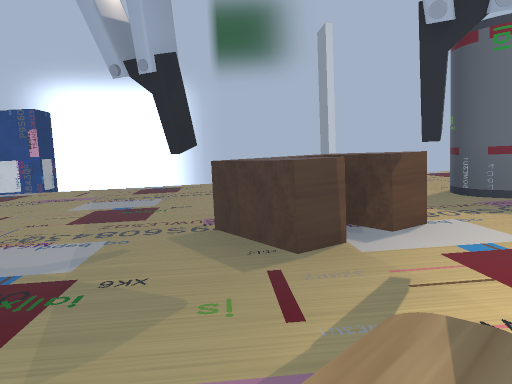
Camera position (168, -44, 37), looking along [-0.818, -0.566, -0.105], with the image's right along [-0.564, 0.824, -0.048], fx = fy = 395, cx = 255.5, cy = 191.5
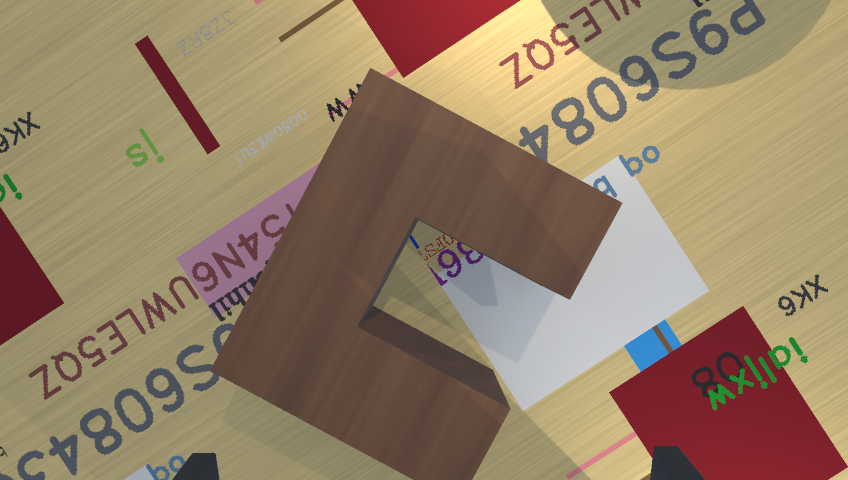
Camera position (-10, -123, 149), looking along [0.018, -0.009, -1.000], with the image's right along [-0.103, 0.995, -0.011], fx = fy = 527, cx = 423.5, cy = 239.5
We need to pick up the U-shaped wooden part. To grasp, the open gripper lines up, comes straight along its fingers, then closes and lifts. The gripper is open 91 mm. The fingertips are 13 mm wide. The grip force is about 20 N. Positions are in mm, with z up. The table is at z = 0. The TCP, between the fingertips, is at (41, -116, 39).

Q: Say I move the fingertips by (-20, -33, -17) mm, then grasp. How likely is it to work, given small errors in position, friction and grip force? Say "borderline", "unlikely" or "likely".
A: likely

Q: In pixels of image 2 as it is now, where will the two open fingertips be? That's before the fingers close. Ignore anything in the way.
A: (119, 349) and (492, 343)

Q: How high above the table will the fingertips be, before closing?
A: 21 mm

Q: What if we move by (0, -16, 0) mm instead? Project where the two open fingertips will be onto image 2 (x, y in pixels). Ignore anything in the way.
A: (144, 470) and (575, 464)

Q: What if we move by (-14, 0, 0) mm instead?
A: (225, 412) and (658, 405)
